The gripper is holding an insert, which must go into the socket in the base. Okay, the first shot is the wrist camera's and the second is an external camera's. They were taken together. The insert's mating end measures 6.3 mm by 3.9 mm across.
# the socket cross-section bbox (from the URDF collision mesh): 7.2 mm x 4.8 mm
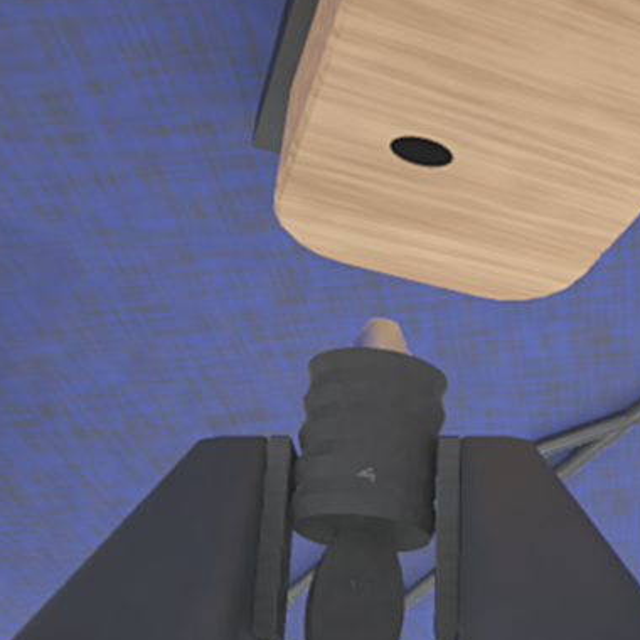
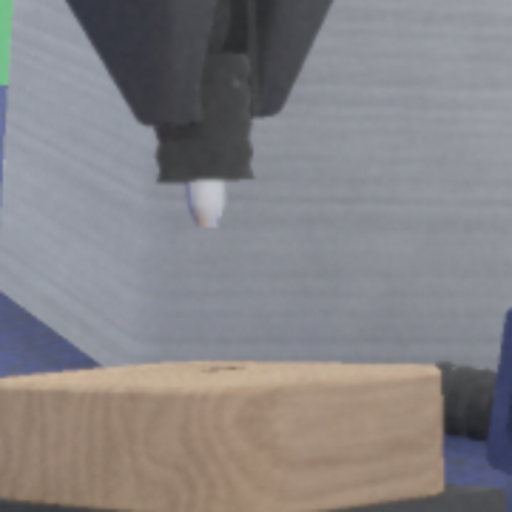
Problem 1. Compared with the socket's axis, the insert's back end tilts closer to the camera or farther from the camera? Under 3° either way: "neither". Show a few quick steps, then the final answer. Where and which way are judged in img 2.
If it were straight, the insert would be seen about 90° from end-on
It's seen about 90° from end-on
Its back end leans 90 - 90 = 0°
Final answer: neither

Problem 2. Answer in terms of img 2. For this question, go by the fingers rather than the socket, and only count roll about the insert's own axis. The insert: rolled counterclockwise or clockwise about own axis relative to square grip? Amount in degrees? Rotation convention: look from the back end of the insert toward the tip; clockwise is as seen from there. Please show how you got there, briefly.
Across its tip, its midline runs from (198, 227) to (215, 226)
Square in the fingers, that would run from (201, 227) to (212, 227)
So it's rolled about 20° clockwise
Final answer: clockwise, 20°

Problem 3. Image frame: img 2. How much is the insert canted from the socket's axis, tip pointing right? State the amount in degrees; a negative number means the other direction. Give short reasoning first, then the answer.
Tip at (207, 227)
10 mm back along its center line: (204, 153)
If it were straight, that would be at (204, 153)
The difference has a component of 0.0 px right
At about 7.23 px/mm, that's 0.0 / 7.23 = 0.0 mm
Its back end leans asin(0.0 / 10) = 0° that way
Final answer: 0

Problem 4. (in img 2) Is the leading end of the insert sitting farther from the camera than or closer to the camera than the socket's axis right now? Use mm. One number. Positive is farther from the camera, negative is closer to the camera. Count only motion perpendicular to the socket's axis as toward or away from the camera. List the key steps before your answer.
Img 2: tip at (207, 227), socket at (223, 369)
Img 1: tip at (383, 323), socket at (421, 151)
Let g be the gap along the axis, d the offset away from img 2's camera, and s the offset to the right in img 2
s ≈ -1.4 mm
In img 2 it looks 19.6 mm out along the axis: 1.0 g + 0.06 d = 19.6
In img 1 it looks -2.3 mm across the axis (right is positive): -0.8 d - 0.59 s = -2.3
Solving: g = 19.4 mm, d = 3.9 mm
Final answer: 3.9
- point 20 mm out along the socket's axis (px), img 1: (406, 313)
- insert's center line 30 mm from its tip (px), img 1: (354, 607)
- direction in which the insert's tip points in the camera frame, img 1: [0.05, -0.92, 0.39]
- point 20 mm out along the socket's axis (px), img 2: (217, 222)
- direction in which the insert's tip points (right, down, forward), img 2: [0.05, 0.98, 0.21]
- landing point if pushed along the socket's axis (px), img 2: (213, 368)
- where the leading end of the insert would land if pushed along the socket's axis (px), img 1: (399, 169)
